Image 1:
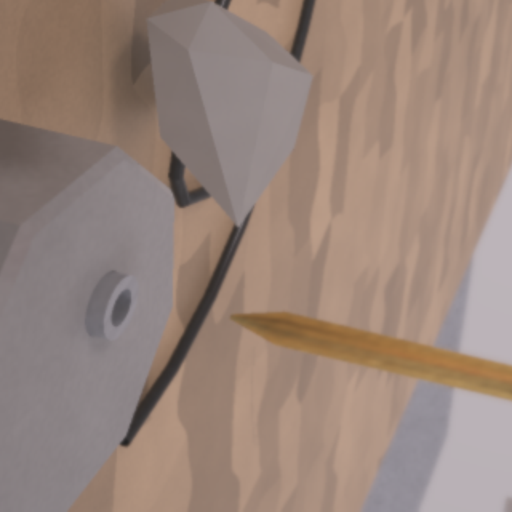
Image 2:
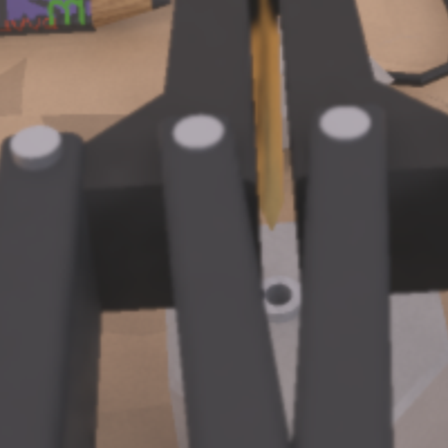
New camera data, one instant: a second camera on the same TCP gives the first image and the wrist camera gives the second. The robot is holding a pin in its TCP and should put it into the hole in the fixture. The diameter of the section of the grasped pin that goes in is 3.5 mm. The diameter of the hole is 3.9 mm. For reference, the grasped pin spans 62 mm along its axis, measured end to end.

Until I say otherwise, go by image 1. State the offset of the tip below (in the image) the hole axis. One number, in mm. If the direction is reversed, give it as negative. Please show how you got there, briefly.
Tip at [230, 316], hole at [121, 307]
Gap along the axis ≈ 10.6 mm
Pushed straight in, it lands at [134, 293]
Its miss has a component of 17.2 px toward the top of the picture
Scale that way ≈ 10.1 px/mm
Offset = 17.2 / 10.1 = 1.7 mm
=> -1.7

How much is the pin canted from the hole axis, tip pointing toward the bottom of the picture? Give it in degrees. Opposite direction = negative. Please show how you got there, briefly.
Tip at [230, 316]
20 mm back along its center line: [418, 361]
If it were straight, that would be at [416, 361]
The difference has a component of 1.3 px toward the top of the picture
At about 10.08 px/mm, that's 1.3 / 10.08 = 0.1 mm
Its back end leans asin(0.1 / 20) = 0° that way
=> 0

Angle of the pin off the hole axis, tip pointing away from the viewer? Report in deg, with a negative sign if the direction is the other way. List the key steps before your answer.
If it were straight, the pin would be seen about 72° from end-on
It's seen about 75° from end-on
Its back end leans 75 - 72 = 3° away from the viewer, so its tip points toward the viewer
=> -3

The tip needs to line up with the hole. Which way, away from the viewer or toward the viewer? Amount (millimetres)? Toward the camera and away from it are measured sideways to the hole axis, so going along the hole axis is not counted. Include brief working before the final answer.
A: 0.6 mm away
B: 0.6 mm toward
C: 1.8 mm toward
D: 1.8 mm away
Image 1: tip at [230, 316], hole at [121, 307]
Image 2: tip at [271, 229], hole at [278, 294]
Let g be the gap along the axis, d the offset away from image 1's camera, and s the offset downward in image 1
s ≈ -1.7 mm
In image 1 it looks 10.5 mm out along the axis: 0.92 g + 0.39 d = 10.5
In image 2 it looks -0.2 mm across the axis (right is positive): 0.63 d + 0.78 s = -0.2
Solving: g = 10.7 mm, d = 1.8 mm
=> C
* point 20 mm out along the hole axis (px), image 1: [308, 353]
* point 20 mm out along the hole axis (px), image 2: [270, 195]
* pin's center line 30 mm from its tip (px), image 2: [265, 55]
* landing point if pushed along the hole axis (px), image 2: [276, 280]

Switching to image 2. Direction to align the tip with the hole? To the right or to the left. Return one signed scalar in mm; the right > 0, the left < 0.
0.2
